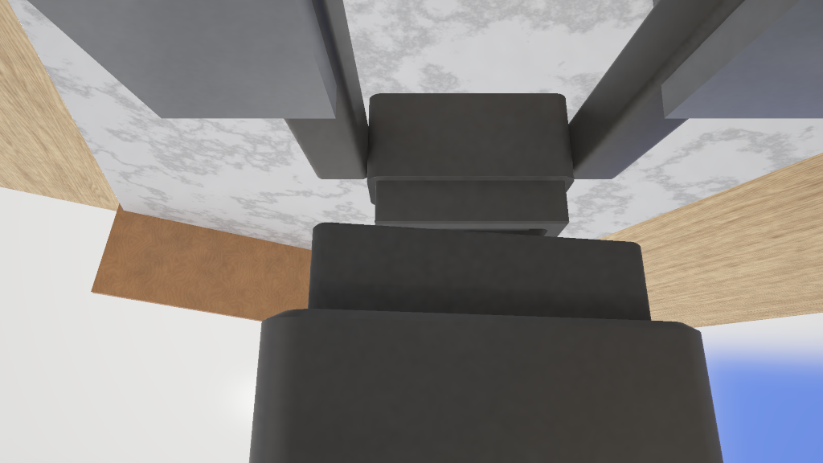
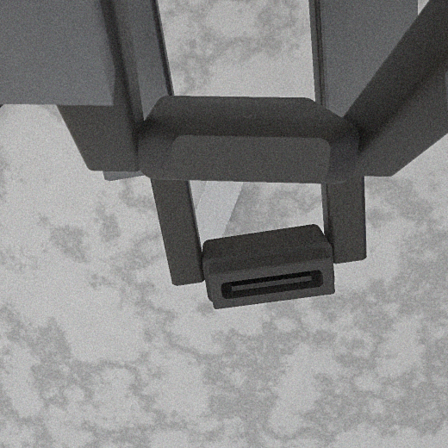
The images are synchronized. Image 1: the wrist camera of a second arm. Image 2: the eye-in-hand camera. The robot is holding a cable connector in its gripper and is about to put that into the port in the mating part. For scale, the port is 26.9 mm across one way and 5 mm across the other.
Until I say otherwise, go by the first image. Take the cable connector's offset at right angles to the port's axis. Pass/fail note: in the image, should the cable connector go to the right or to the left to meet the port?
To the left
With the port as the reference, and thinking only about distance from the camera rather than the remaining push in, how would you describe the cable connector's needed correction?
Further from the camera
